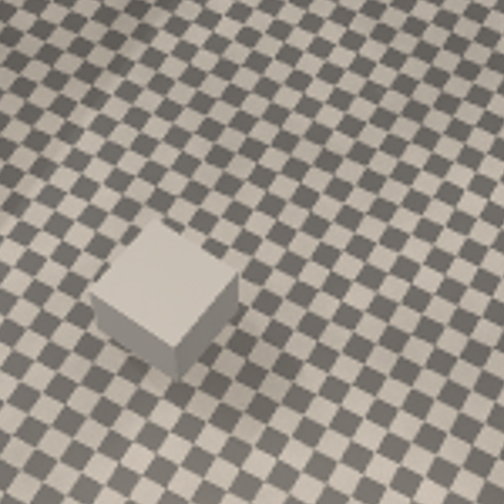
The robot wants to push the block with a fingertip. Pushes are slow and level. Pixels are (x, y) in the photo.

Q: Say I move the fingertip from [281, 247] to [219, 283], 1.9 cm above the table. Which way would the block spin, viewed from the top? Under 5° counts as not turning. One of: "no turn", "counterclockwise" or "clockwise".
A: clockwise
